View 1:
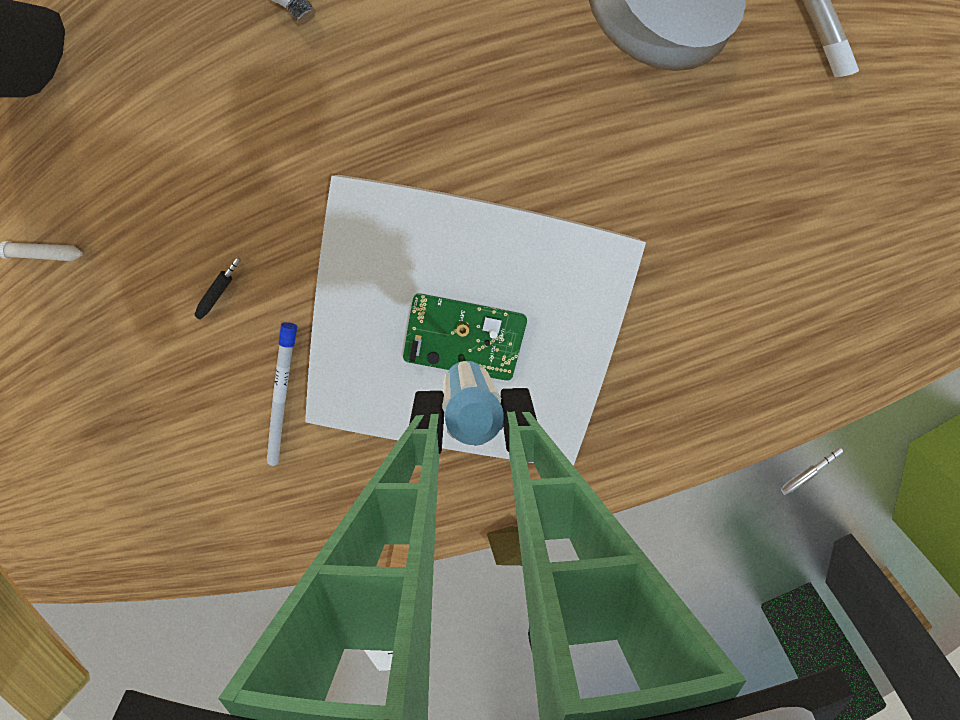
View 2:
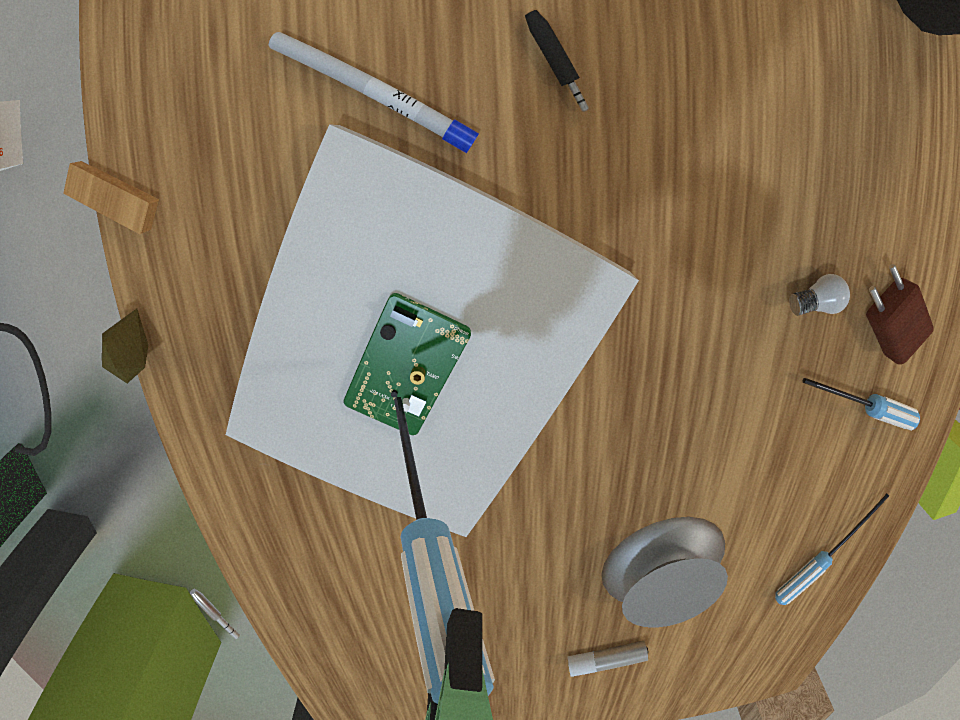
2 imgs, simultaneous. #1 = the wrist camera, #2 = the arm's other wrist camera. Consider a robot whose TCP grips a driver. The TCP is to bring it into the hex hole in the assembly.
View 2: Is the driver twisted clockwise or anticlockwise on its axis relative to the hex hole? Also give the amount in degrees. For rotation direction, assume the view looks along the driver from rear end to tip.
Unclear from this view: probably between 5 degrees anticlockwise and 41 degrees anticlockwise. A closer look or another angle would help.
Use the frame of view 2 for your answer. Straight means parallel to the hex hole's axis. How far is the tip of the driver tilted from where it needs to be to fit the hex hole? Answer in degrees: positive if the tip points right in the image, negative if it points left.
-15°
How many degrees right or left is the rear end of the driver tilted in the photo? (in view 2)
15° right.
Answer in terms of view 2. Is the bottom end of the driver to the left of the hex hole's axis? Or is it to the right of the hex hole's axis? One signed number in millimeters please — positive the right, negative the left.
-5.4
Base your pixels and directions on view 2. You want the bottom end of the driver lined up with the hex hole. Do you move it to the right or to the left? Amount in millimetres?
5.4 mm right
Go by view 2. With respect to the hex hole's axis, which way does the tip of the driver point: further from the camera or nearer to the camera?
Nearer
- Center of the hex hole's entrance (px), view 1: (462, 330)
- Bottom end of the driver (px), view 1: (461, 356)
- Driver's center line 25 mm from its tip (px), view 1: (462, 363)
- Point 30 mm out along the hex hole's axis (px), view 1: (462, 351)
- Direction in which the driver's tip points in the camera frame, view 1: [-0.06, -0.13, 0.99]
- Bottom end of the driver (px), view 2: (398, 399)
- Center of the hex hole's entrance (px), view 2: (417, 377)
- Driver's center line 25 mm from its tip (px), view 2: (405, 438)
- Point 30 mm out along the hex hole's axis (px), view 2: (408, 412)
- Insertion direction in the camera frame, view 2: [0.00, -0.43, 0.90]
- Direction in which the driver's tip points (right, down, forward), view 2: [-0.24, -0.51, 0.83]
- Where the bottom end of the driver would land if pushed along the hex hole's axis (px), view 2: (405, 373)
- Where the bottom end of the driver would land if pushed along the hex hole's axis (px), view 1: (461, 340)
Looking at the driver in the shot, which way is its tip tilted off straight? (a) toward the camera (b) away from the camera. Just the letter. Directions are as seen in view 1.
b
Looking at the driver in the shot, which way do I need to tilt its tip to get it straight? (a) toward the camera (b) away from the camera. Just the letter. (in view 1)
a
